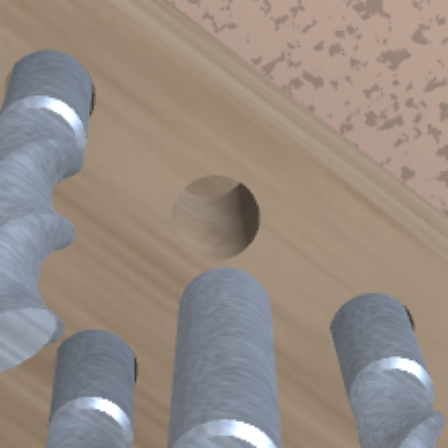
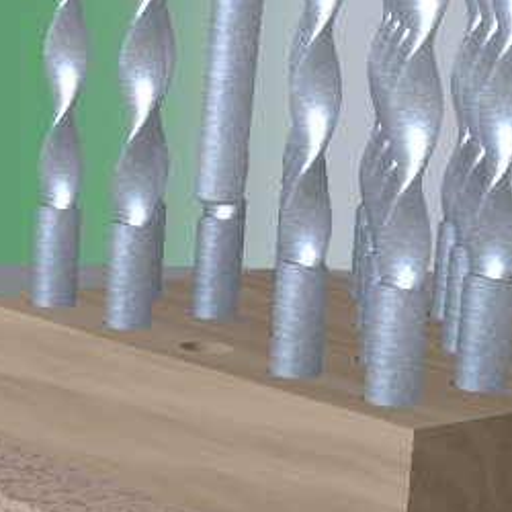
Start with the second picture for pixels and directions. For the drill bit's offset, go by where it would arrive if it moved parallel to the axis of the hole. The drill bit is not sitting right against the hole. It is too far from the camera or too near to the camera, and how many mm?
Too far from the camera, by 0.8 mm.
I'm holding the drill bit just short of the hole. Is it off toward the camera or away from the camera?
It's off away from the camera.
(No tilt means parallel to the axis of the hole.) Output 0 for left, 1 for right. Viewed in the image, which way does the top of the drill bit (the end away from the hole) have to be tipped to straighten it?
0
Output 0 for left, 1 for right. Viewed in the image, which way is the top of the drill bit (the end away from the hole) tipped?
1
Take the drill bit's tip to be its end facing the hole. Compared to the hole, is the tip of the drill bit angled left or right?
Left.
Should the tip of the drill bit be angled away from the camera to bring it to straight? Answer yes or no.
no
